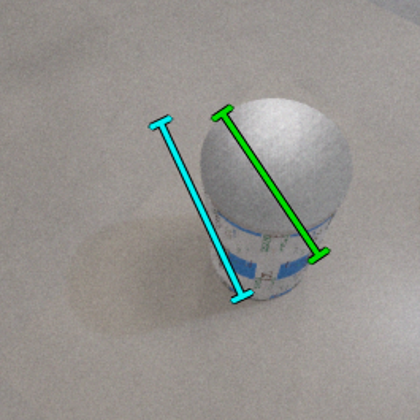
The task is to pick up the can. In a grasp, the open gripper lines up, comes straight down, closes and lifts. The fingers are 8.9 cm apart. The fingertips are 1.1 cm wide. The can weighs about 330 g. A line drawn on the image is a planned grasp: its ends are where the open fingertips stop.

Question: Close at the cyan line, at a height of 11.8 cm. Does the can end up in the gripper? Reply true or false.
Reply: false
